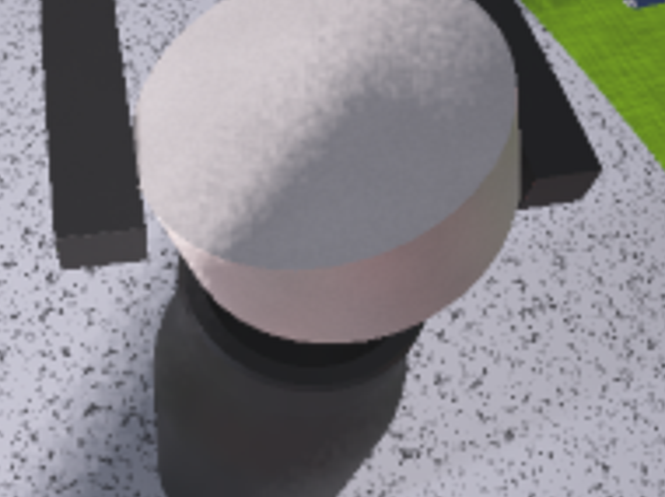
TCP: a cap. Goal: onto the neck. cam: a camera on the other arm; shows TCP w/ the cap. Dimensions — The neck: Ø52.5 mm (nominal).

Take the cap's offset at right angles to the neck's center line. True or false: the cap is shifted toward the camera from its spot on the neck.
True
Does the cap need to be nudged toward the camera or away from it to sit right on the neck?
Away from it
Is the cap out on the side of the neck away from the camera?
No
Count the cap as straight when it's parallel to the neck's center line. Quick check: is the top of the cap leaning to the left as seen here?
Yes.
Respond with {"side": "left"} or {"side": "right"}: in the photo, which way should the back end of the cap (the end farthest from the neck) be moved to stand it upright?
{"side": "right"}
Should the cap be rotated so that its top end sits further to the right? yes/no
yes
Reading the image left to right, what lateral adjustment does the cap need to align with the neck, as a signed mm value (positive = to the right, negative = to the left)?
-2.1 mm
